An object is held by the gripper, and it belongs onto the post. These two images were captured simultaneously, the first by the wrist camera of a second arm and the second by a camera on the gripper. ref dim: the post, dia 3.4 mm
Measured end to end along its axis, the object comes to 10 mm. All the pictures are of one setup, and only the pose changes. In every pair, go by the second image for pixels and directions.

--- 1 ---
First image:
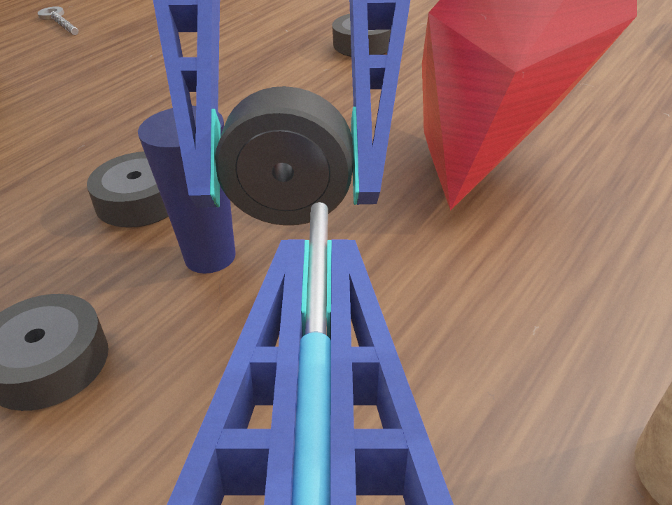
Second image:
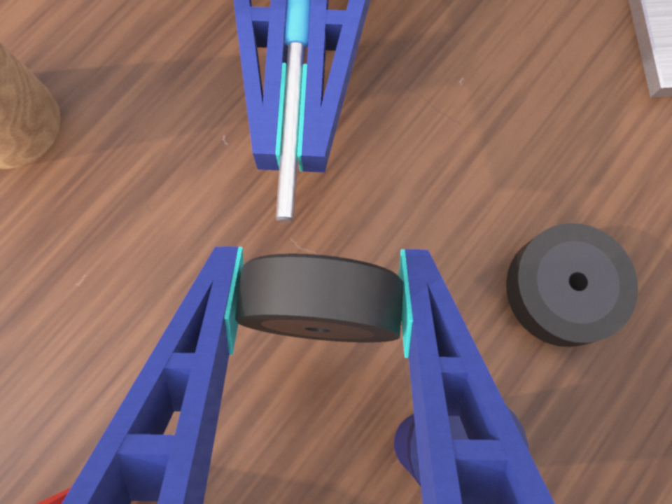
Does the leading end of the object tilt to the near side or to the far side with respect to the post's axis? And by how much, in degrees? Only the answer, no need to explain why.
1° to the far side

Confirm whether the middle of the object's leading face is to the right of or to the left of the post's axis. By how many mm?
7.6 mm right

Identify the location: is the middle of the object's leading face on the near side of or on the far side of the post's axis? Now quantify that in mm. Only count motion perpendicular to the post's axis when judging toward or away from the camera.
2.6 mm to the near side

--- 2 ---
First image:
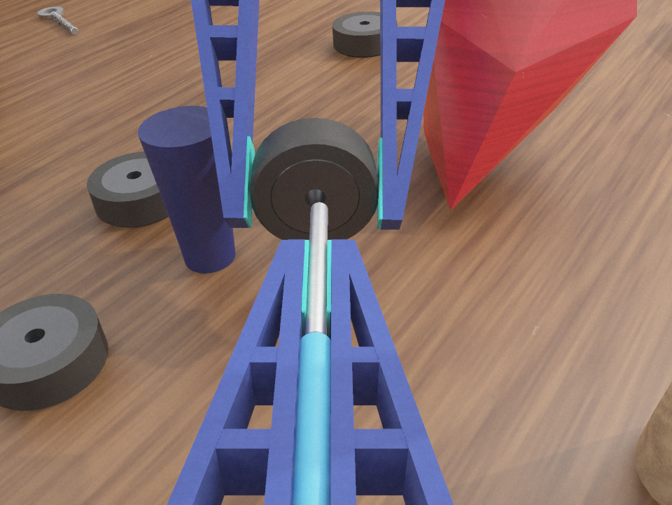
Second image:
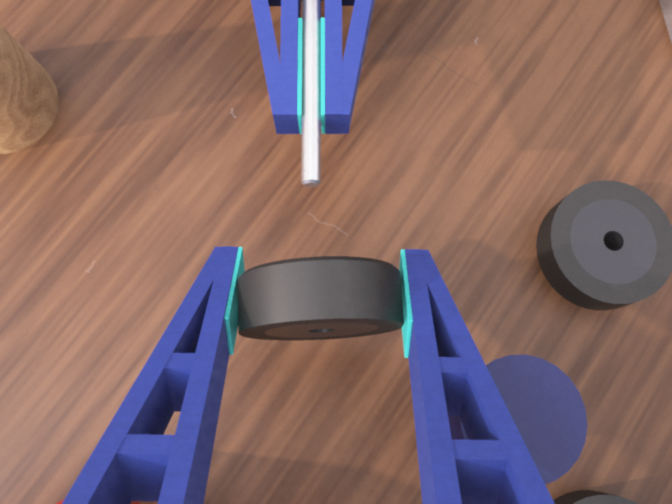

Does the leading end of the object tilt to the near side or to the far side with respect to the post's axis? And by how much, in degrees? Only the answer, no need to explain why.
0°

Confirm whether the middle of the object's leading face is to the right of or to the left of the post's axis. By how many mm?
1.4 mm right

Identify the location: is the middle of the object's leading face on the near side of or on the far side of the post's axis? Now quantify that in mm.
7.2 mm to the far side

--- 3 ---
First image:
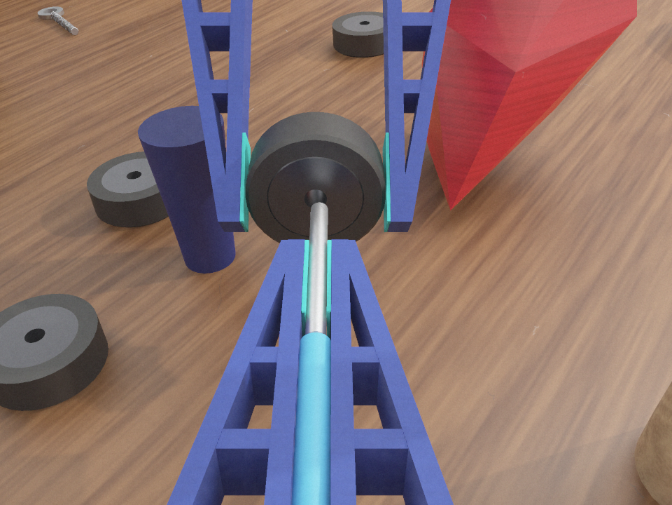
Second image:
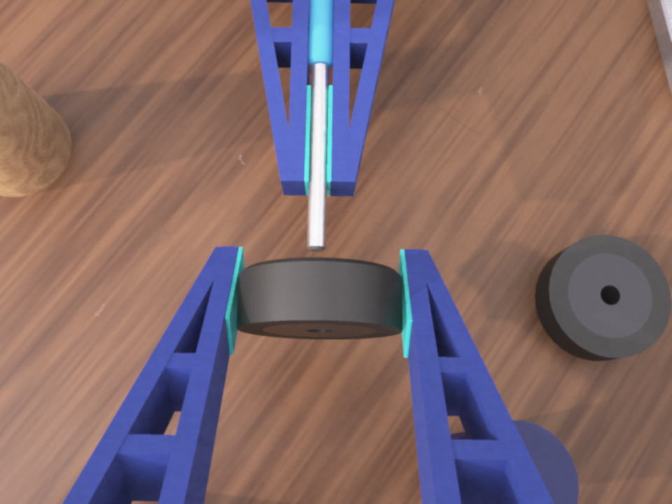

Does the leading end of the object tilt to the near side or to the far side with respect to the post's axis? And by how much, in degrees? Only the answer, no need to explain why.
0°

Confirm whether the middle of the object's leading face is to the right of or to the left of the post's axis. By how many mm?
0.9 mm right

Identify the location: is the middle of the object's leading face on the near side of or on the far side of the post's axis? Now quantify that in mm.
0.7 mm to the far side

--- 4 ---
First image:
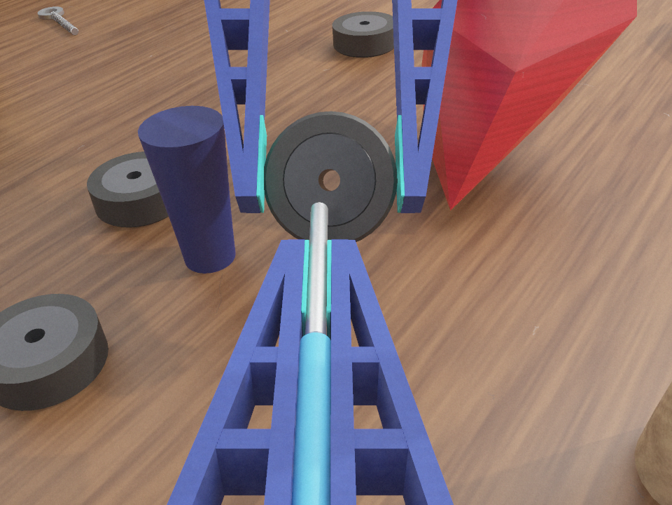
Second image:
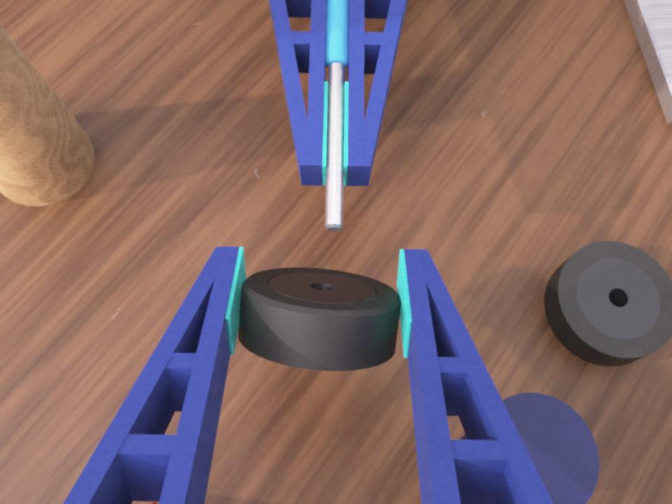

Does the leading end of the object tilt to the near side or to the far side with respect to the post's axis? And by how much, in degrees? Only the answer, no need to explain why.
33° to the near side

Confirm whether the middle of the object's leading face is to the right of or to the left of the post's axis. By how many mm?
1.9 mm left

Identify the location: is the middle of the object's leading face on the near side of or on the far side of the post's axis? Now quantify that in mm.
0.4 mm to the far side

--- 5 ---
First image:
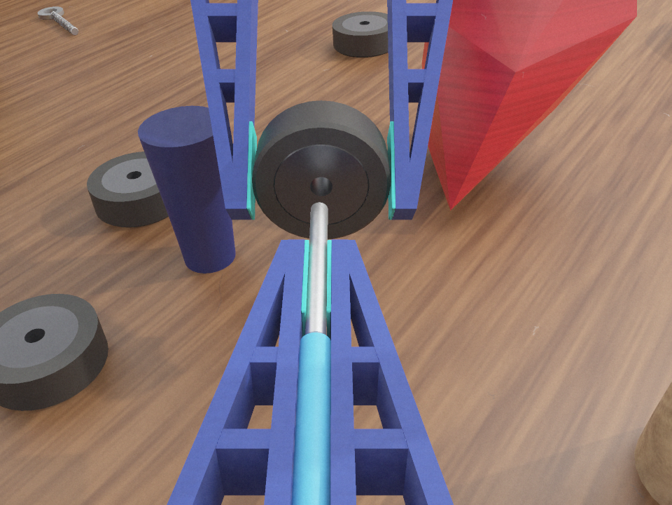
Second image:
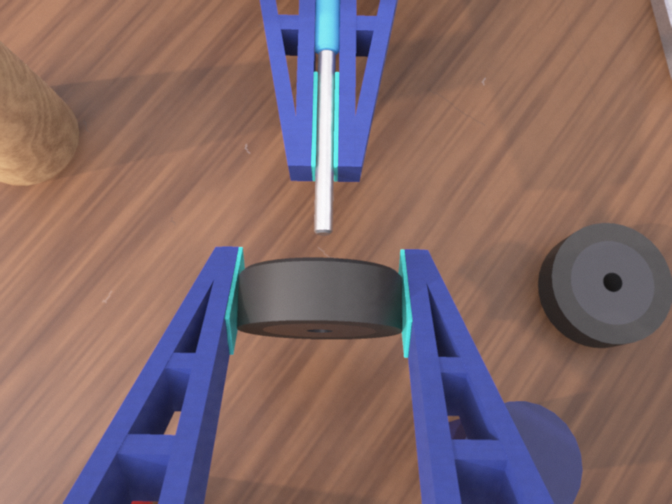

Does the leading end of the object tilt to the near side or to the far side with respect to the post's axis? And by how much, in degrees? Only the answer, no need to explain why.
0°

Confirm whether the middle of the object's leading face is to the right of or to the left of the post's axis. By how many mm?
0.3 mm left

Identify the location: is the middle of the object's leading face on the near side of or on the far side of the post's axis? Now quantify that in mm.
0.2 mm to the near side
